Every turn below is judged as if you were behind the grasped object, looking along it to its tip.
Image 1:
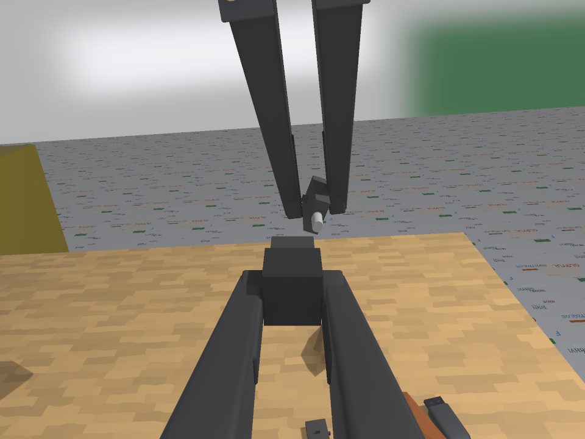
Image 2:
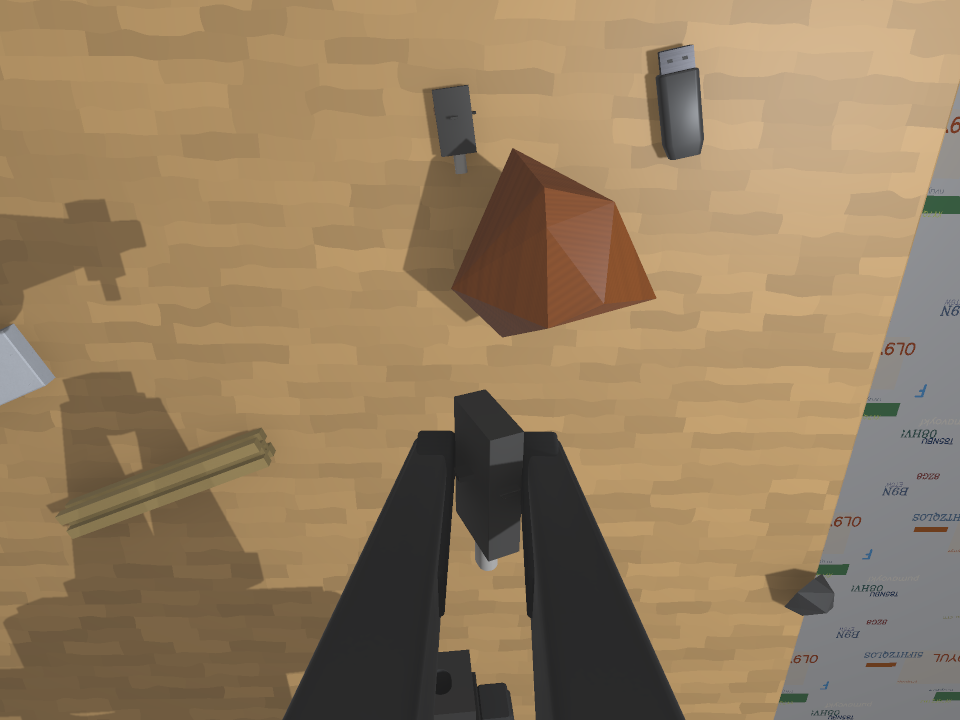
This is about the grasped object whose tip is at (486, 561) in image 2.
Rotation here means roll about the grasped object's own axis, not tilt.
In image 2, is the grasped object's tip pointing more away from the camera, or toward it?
away
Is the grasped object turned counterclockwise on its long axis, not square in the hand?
yes
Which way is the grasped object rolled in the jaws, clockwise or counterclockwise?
counterclockwise
